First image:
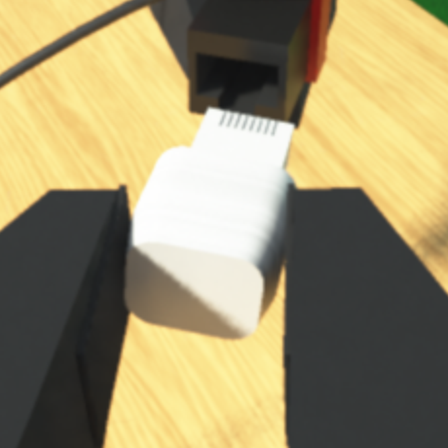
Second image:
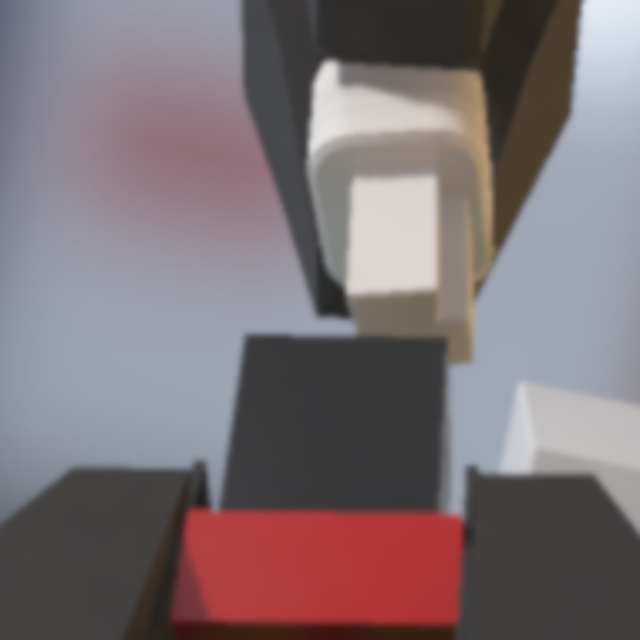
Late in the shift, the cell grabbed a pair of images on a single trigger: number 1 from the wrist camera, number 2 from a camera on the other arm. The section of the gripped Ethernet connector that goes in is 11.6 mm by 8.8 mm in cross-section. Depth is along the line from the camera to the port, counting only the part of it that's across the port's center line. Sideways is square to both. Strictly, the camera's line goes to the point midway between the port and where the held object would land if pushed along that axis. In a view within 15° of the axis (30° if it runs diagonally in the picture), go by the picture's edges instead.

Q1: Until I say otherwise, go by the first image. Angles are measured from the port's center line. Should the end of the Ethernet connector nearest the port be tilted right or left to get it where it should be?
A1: right
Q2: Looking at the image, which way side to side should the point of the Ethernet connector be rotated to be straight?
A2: Right
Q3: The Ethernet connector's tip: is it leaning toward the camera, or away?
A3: away
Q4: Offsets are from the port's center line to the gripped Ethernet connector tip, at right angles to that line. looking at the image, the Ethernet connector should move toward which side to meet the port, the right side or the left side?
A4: the left side
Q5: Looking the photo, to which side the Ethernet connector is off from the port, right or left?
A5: Right
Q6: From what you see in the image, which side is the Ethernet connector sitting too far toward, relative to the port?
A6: The right
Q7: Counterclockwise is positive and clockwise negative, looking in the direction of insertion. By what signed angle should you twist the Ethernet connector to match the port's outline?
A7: +4°
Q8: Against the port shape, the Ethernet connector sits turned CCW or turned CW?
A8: CW
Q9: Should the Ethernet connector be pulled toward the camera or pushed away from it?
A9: pulled
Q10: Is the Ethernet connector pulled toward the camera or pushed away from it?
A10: pushed
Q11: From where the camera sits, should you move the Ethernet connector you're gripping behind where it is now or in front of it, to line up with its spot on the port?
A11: In front
